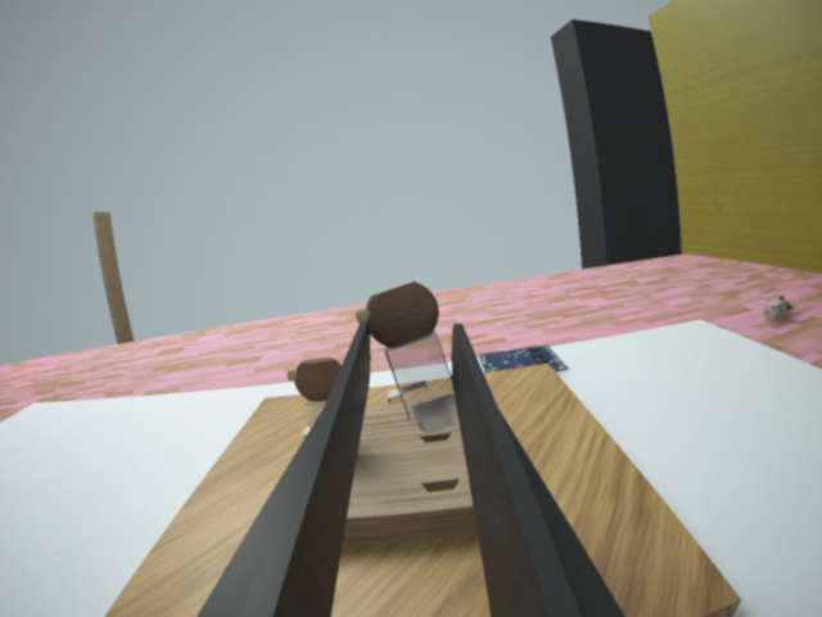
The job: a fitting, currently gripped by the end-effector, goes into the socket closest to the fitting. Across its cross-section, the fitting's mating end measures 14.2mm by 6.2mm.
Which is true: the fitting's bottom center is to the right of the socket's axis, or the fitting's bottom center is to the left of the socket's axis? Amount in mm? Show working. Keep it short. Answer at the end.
Bottom at (440, 426), socket at (440, 485)
Gap along the axis ≈ 26.5 mm
Pushed straight in, it lands at (447, 491)
Its miss has a component of 6.5 px right
Scale that way ≈ 2.84 px/mm
Offset = 6.5 / 2.84 = 2.3 mm
=> Right, 2.3 mm
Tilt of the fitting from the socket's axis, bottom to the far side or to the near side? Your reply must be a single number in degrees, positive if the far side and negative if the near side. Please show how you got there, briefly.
If it were straight, the fitting would be seen about 63° from end-on
It's seen about 70° from end-on
Its top leans 70 - 63 = 7° to the far side, so its bottom points to the near side
=> -7
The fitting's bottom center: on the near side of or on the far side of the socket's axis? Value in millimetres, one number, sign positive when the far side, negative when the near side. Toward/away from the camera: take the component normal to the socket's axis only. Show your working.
Bottom at (440, 426), socket at (440, 485)
Gap along the axis ≈ 26.5 mm
Pushed straight in, it lands at (447, 491)
Its miss has a component of 7.0 px to the near side
Scale that way ≈ 1.61 px/mm
Offset = 7.0 / 1.61 = 4.3 mm
=> -4.3
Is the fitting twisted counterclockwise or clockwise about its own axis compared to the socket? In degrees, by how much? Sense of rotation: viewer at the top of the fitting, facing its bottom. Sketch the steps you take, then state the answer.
Across its bottom, its midline runs from (420, 432) to (459, 420)
Matched to the socket, that would run from (420, 432) to (459, 420)
So it's rolled about 0°
=> 0 deg
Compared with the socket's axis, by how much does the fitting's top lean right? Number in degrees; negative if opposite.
-11
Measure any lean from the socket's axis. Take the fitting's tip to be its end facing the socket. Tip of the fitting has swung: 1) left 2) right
2
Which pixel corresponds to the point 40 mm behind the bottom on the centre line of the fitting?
(399, 309)
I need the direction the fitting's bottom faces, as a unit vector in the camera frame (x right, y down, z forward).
[0.32, 0.94, 0.07]
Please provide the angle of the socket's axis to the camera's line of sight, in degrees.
55 deg
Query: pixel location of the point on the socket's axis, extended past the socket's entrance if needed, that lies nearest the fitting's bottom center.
(432, 421)
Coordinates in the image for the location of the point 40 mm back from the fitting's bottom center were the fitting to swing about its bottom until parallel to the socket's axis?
(425, 305)
